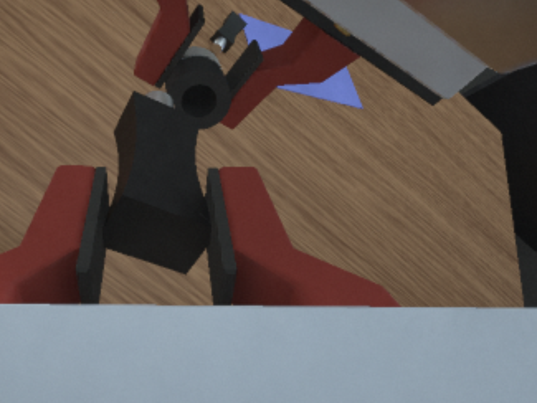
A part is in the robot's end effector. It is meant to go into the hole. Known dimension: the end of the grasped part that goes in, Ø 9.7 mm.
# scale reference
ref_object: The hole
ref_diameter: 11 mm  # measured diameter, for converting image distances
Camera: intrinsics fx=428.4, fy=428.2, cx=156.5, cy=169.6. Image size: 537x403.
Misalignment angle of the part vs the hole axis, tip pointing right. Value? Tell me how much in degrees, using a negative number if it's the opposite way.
1
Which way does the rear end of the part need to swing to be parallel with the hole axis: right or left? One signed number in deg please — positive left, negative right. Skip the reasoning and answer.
-1
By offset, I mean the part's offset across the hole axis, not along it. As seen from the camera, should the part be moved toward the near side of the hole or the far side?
far
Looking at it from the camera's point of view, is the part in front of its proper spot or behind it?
front
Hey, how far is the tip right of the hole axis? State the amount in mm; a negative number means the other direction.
-12.4
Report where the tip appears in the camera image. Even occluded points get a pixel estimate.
[156, 105]
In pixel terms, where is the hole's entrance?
[199, 101]
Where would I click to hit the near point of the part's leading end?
[154, 90]
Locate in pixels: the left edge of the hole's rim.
[181, 103]
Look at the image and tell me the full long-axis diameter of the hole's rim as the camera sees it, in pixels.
36 px
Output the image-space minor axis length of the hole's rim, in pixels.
32 px
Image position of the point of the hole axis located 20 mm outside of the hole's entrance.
[206, 132]
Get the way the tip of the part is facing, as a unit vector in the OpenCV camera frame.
[0.00, -0.58, 0.82]
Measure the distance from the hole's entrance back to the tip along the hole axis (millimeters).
9.5 mm
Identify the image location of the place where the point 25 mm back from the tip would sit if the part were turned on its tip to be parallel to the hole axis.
[158, 150]
